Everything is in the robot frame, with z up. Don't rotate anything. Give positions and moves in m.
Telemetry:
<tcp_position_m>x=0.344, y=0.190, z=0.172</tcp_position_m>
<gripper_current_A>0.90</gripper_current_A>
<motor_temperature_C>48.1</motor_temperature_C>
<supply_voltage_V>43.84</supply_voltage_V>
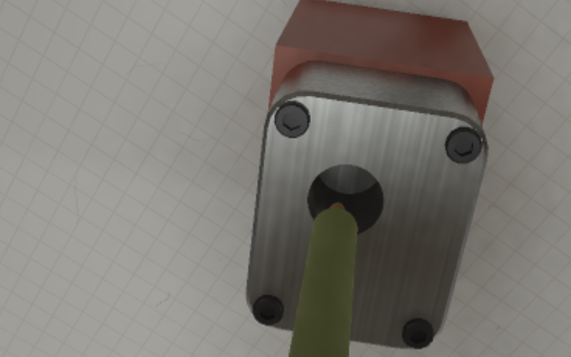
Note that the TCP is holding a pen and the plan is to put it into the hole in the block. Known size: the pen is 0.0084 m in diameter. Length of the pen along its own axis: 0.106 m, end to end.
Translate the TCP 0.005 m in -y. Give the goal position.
x=0.344, y=0.185, z=0.172
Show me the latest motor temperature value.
48.1 C
